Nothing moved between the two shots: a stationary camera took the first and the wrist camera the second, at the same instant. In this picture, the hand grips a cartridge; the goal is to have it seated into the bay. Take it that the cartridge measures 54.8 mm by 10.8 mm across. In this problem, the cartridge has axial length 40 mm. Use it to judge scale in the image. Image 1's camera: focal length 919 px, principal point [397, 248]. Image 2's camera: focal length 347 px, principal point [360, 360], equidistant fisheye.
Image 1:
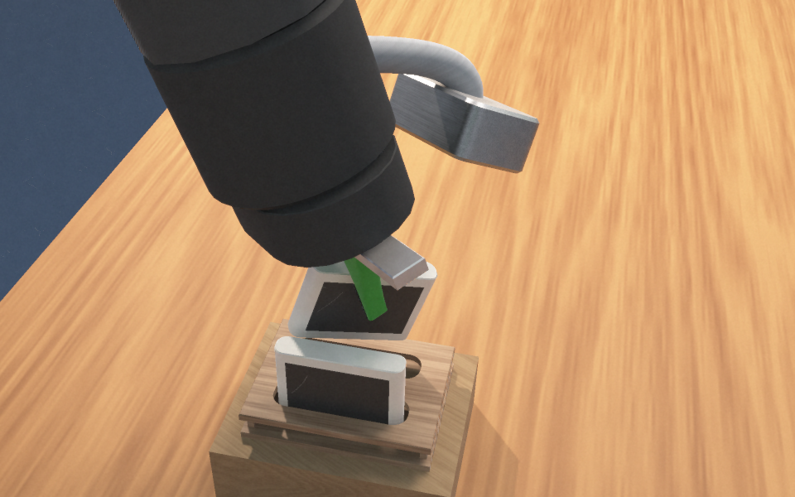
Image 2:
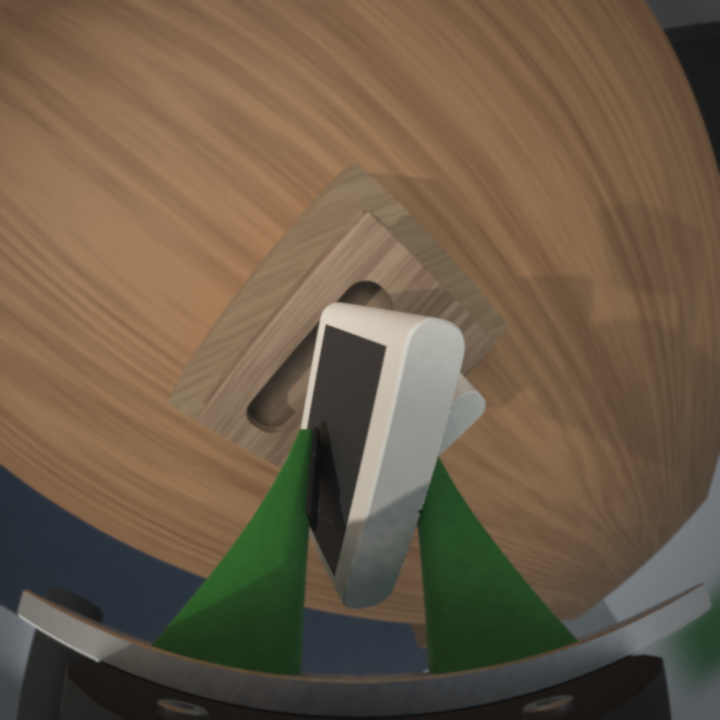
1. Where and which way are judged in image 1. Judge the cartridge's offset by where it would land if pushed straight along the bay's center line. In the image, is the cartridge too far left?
Yes
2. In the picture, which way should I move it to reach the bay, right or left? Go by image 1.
right
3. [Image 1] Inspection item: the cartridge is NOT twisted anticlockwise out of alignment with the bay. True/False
False
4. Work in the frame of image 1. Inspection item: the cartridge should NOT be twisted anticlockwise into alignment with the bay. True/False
True
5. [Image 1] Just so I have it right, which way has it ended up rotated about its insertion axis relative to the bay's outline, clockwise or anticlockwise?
Anticlockwise
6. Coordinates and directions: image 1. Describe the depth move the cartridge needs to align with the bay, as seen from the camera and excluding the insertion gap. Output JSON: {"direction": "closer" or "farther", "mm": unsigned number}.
{"direction": "farther", "mm": 2.3}
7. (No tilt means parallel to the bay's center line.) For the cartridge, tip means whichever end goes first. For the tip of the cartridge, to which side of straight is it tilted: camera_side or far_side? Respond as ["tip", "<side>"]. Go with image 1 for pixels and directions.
["tip", "far_side"]
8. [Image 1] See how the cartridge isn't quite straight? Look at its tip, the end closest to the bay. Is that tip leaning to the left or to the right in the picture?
Left
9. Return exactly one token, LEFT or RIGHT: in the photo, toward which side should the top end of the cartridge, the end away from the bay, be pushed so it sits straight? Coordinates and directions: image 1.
LEFT
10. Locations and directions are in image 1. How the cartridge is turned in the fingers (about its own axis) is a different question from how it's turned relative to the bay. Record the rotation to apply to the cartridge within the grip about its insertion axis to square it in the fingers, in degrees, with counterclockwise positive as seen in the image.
+13.1°
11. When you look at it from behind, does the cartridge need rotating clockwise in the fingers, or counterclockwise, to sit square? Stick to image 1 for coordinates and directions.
counterclockwise
